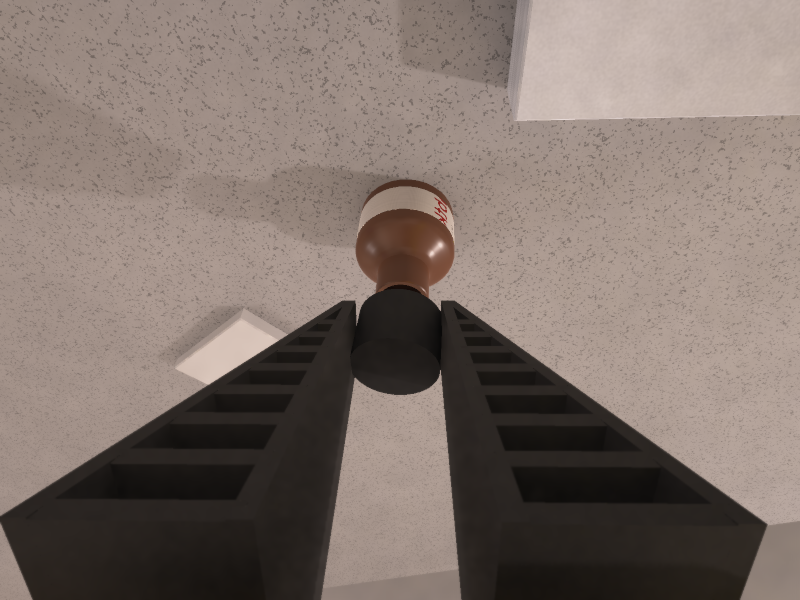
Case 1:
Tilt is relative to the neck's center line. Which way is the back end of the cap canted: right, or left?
It's canted left.
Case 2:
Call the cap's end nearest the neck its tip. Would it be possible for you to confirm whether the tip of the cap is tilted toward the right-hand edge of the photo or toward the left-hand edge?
It is tilted toward the right-hand edge.
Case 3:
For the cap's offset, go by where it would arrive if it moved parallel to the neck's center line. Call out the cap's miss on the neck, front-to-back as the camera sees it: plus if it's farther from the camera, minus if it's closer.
-6.6 mm
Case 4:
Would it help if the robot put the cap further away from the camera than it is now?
Yes
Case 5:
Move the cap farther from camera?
Yes
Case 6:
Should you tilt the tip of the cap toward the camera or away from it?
toward
